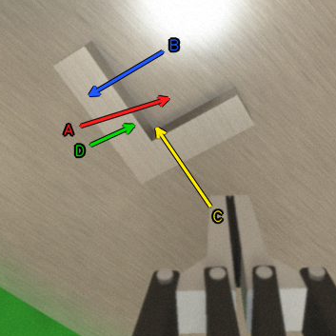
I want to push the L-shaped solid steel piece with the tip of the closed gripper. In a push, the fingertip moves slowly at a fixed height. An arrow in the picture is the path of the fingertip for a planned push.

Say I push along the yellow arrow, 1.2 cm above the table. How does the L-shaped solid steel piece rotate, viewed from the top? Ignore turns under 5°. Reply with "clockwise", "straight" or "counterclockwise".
straight
